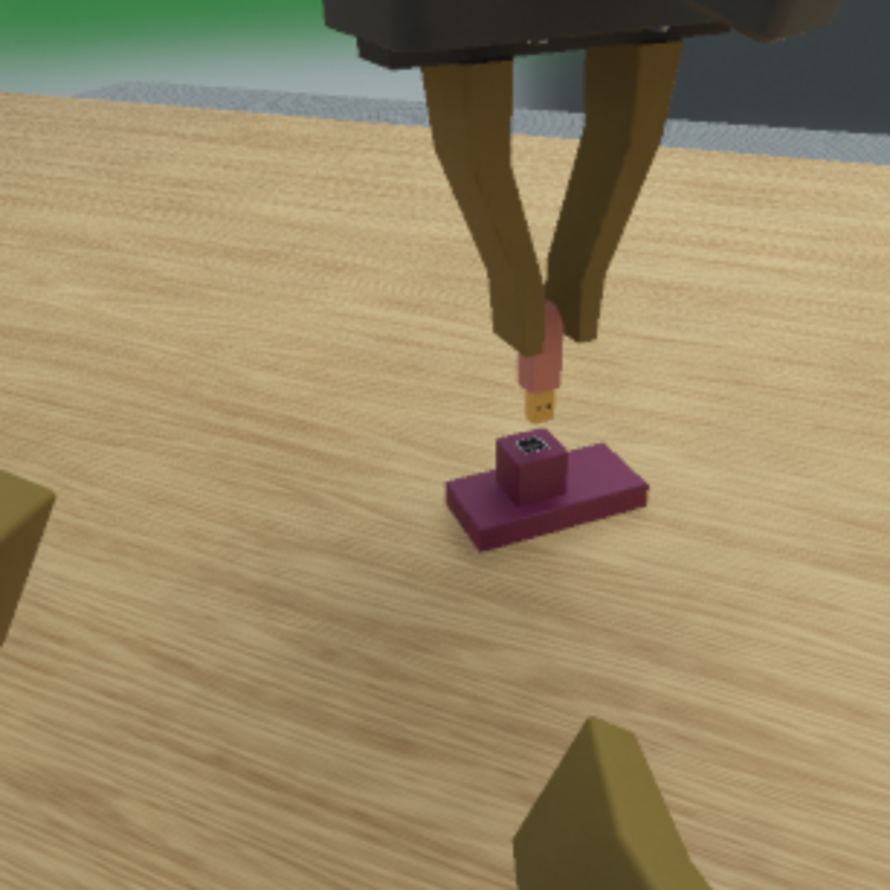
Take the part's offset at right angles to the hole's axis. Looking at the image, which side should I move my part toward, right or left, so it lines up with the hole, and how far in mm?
Left, 1.8 mm
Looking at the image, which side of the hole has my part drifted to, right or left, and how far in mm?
Right, 1.8 mm
